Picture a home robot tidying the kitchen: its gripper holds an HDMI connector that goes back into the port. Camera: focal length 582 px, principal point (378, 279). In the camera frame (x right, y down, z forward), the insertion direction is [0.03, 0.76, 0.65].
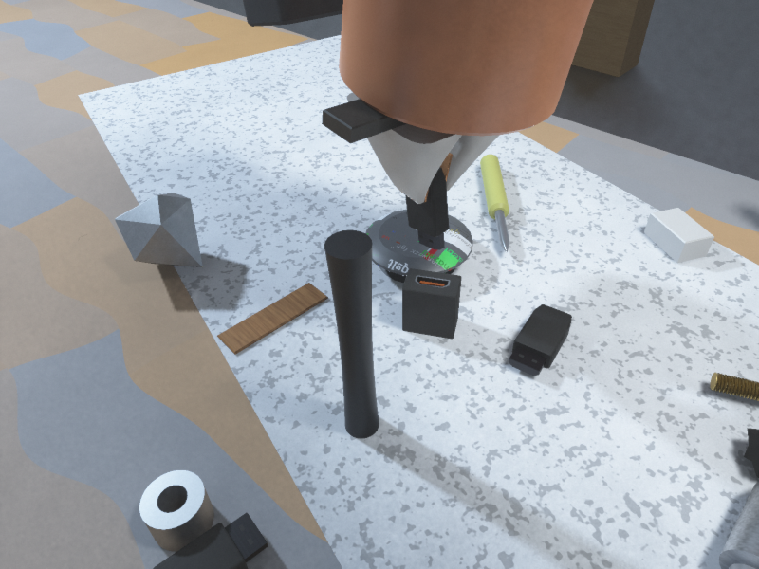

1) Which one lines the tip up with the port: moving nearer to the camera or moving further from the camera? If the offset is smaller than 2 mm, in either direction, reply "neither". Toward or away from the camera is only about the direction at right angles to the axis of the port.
nearer
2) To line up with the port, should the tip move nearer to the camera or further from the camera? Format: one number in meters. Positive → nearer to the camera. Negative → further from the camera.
0.0134
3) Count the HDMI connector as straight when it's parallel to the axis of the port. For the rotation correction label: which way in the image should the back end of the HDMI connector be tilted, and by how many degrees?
Right, 6°
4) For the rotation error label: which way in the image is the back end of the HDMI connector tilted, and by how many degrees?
Left, 6°
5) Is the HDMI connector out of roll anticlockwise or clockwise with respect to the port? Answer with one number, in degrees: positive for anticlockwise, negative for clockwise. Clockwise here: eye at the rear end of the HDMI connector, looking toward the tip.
-33
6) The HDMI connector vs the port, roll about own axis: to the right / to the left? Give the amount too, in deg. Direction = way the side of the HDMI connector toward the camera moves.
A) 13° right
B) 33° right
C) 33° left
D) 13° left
C
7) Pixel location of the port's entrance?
(432, 282)
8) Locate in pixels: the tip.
(430, 244)
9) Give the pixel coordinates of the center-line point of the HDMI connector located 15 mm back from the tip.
(427, 216)
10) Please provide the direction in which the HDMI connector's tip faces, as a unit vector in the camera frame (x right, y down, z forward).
[0.13, 0.81, 0.57]
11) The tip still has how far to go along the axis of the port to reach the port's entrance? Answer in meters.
0.0112 m
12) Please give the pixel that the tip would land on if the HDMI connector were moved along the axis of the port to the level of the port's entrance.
(429, 263)
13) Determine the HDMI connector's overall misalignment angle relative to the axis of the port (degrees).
8
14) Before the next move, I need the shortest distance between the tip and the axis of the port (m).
0.0135
